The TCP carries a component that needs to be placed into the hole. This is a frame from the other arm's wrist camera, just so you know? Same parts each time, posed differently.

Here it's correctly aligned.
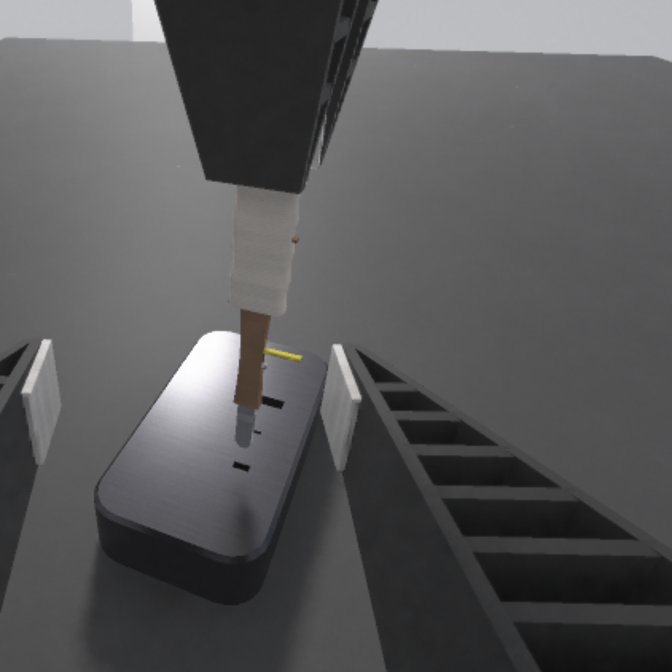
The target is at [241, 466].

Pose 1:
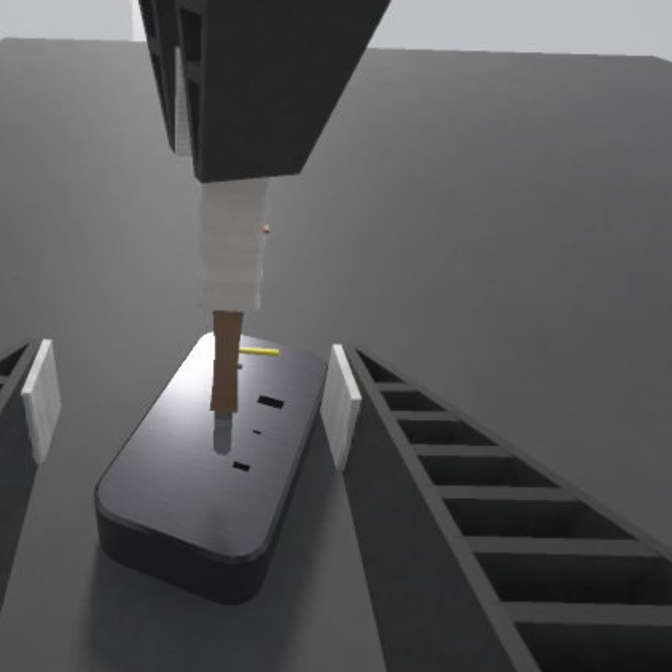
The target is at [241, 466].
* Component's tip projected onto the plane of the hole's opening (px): [219, 484]

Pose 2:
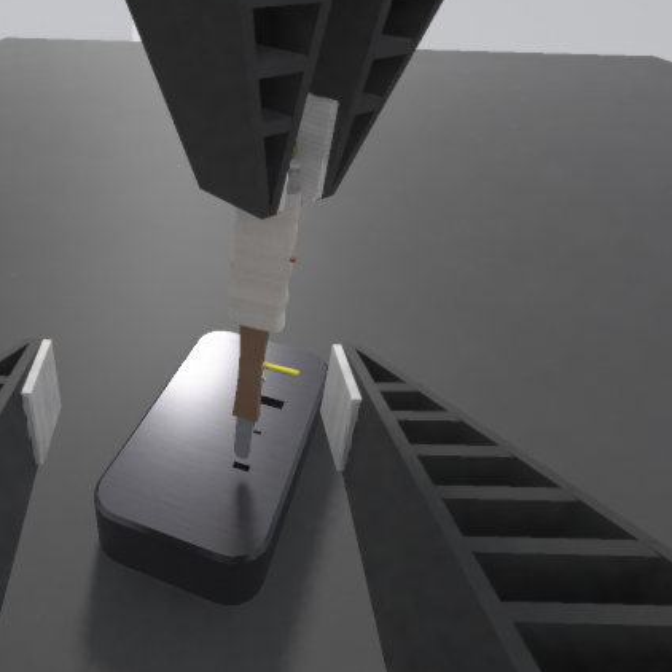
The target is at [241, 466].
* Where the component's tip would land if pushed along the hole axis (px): [241, 466]

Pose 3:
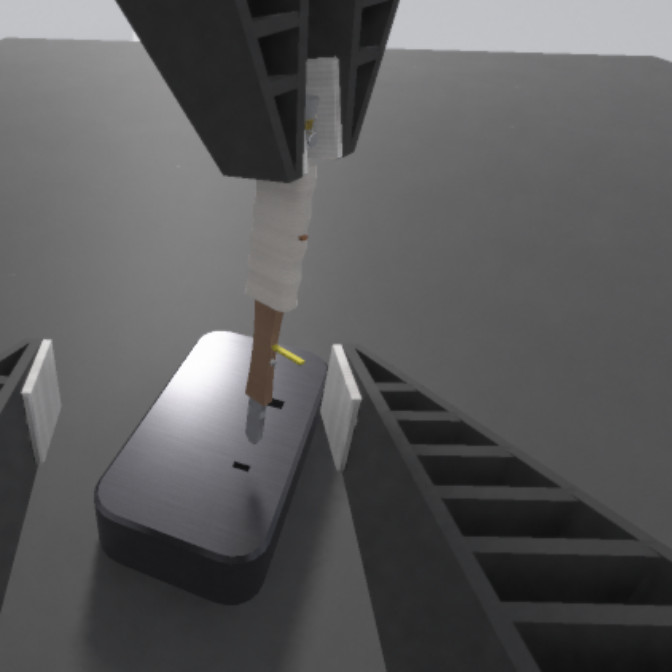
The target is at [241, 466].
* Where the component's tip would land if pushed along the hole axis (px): [250, 460]

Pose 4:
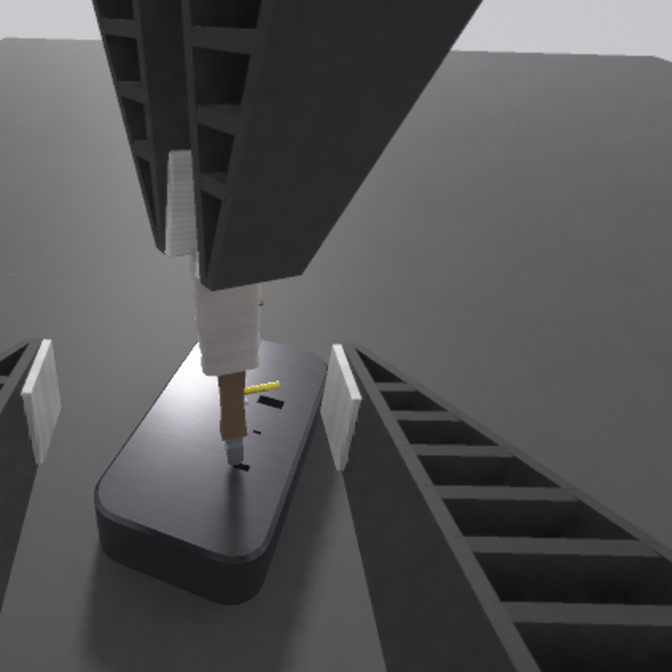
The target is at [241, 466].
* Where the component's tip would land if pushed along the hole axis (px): [235, 464]

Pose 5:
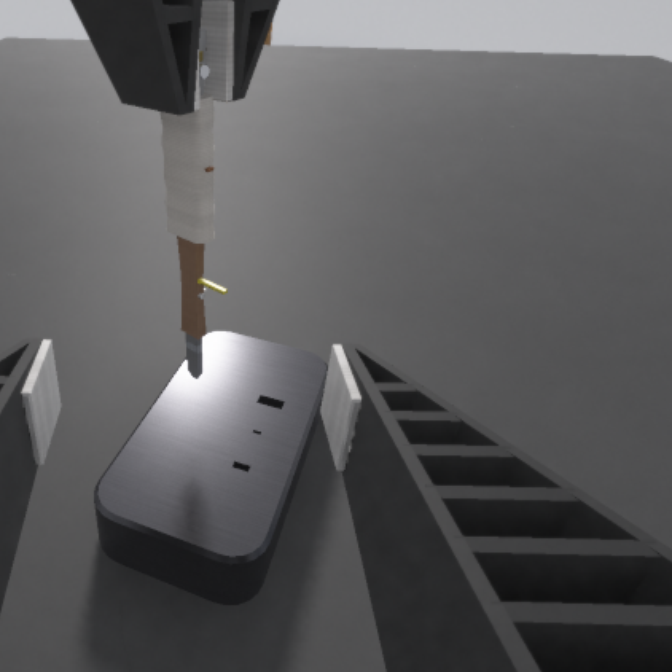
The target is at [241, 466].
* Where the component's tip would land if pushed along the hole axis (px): [194, 419]

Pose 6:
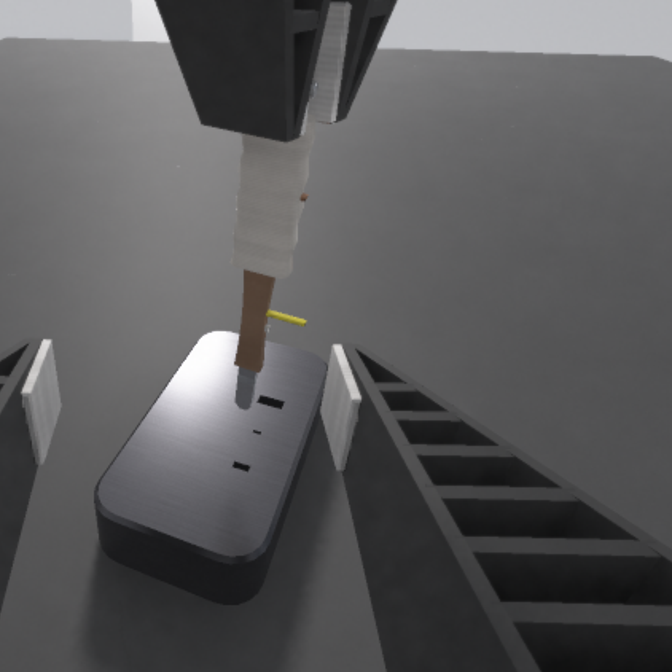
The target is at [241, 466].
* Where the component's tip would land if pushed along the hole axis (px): [238, 456]
